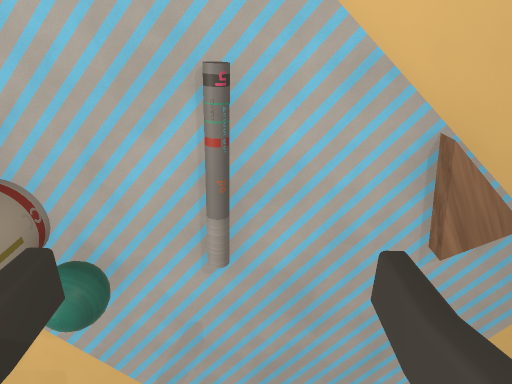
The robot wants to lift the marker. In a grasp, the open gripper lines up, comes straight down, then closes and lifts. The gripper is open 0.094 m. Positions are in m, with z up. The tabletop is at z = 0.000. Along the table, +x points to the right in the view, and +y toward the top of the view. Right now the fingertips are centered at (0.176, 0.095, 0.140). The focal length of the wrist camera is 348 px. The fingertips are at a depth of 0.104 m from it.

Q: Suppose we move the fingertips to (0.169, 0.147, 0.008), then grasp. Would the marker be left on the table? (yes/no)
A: no

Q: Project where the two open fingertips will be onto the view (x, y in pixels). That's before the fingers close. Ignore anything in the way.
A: (142, 62) and (302, 64)

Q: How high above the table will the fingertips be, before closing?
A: 0.008 m

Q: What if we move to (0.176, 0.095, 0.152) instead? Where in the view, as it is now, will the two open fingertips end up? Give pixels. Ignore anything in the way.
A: (36, 303) and (388, 305)

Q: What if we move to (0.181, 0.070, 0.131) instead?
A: (102, 318) and (369, 320)
